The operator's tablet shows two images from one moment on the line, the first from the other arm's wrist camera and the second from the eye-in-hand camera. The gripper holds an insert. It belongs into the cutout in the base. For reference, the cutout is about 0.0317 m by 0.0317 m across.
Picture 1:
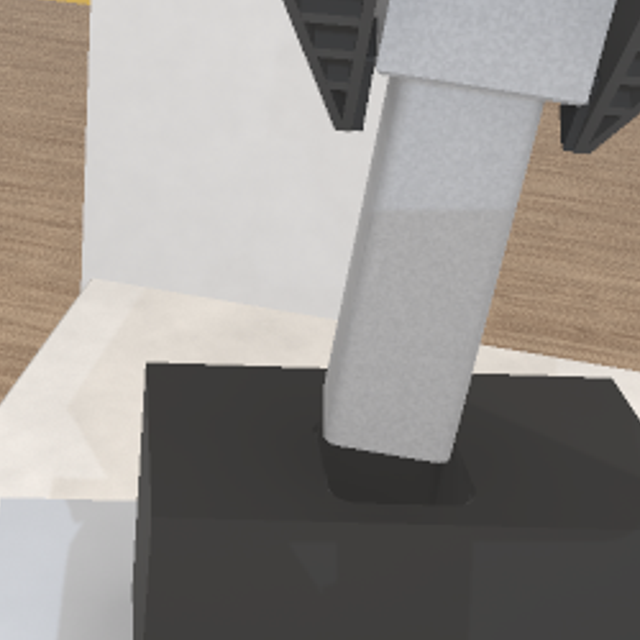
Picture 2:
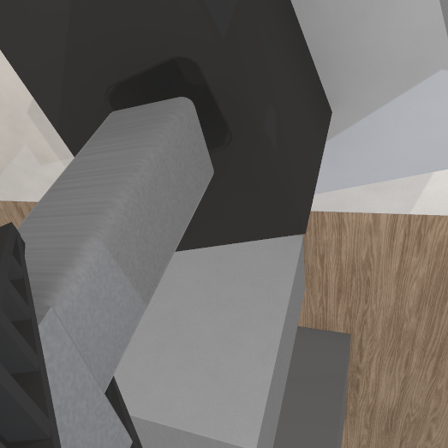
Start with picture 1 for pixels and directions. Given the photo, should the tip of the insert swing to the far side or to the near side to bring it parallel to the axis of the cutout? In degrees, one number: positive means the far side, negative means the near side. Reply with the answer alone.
+1
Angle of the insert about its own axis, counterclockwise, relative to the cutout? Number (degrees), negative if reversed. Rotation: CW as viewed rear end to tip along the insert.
-9
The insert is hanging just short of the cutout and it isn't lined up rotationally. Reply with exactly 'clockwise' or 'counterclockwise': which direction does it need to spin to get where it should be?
counterclockwise
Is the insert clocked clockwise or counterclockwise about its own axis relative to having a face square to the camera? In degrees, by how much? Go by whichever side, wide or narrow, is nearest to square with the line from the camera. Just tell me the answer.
9 deg counterclockwise
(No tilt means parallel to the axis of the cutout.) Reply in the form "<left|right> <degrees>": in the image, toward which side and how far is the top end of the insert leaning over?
right 4
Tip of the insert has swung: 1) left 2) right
1
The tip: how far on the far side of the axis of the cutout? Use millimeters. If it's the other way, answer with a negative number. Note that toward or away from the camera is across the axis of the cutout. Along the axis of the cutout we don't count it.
-1
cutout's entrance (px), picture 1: (391, 460)
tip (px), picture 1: (384, 420)
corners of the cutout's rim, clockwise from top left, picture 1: (313, 420), (443, 424), (476, 503), (333, 499)
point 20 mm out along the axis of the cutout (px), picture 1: (403, 385)
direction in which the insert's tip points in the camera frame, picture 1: [-0.13, 0.89, 0.43]
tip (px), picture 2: (160, 145)
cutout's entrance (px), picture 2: (165, 117)
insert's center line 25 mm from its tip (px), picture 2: (128, 194)
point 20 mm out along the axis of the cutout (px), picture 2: (144, 156)
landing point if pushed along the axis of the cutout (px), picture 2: (170, 125)
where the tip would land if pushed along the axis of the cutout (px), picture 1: (378, 459)
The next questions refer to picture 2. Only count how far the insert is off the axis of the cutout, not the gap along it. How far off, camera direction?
2 mm too far from the camera.
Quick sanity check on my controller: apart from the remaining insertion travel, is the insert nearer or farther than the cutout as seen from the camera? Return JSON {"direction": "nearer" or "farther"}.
{"direction": "farther"}
